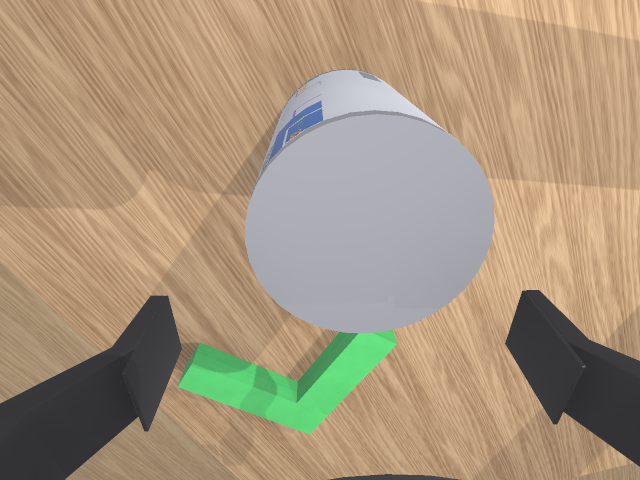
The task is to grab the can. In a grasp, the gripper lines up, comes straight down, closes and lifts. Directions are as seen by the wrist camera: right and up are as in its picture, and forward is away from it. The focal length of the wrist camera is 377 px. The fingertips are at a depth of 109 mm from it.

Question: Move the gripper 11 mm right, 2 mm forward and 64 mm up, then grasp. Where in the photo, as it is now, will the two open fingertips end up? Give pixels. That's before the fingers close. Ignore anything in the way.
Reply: (214, 104) and (546, 100)

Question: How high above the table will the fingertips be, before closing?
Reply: 91 mm

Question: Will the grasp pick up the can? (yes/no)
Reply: no

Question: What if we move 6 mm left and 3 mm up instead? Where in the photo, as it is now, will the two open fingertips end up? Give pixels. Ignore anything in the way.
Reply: (156, 311) and (493, 306)

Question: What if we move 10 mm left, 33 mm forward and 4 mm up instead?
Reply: (182, 293) and (441, 290)
